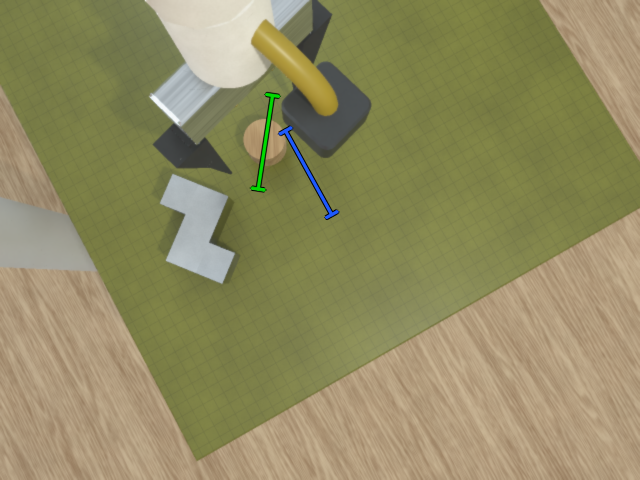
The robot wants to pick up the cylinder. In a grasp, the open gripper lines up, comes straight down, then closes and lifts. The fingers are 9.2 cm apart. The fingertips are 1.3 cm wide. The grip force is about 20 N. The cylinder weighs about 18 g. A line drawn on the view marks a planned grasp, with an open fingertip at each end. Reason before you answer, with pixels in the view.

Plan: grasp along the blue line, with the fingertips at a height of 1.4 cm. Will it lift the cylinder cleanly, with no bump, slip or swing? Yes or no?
Open fingertips: [285, 130] and [331, 214]
Way in: a finger hits the cylinder at [279, 129].
Answer: No
